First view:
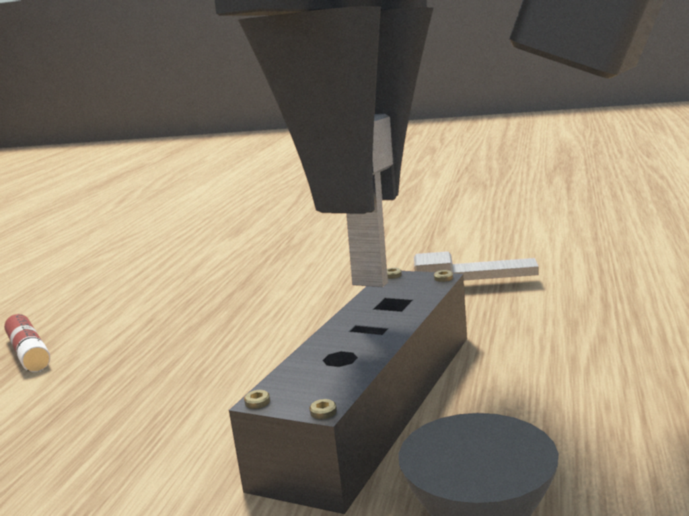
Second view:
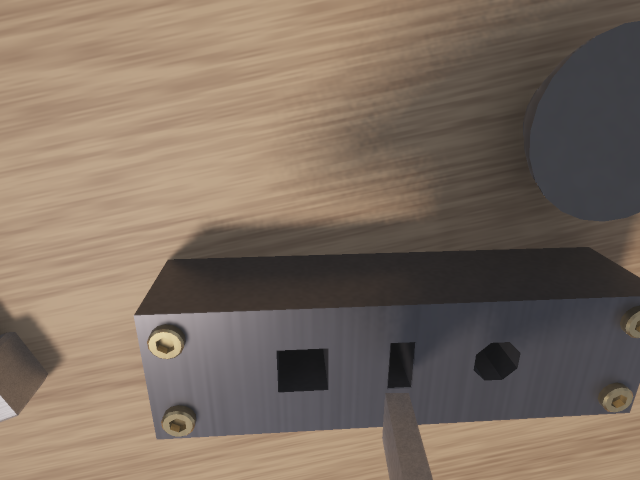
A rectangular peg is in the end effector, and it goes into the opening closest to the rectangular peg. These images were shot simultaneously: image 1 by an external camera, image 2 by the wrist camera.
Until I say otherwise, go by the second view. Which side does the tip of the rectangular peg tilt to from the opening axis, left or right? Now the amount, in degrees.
right, 4 deg

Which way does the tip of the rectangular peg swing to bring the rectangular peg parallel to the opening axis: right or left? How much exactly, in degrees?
left, 4 deg

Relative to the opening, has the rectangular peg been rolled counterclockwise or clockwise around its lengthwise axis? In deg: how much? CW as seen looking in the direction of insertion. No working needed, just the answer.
0 deg
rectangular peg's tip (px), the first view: [370, 284]
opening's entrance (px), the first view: [368, 329]
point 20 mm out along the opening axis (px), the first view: [361, 268]
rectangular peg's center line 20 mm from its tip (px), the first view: [365, 221]
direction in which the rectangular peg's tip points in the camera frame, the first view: [0.08, 0.96, 0.26]
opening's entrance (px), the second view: [401, 366]
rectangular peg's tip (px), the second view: [394, 415]
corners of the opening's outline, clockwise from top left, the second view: [391, 343], [415, 342], [411, 387], [387, 388]
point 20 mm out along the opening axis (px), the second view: [431, 444]
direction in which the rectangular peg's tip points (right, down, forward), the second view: [-0.01, -0.38, 0.93]
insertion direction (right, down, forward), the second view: [-0.07, -0.37, 0.93]
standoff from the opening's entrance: 13.2 mm
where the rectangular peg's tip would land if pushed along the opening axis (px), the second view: [380, 367]
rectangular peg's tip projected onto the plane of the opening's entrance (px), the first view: [374, 324]
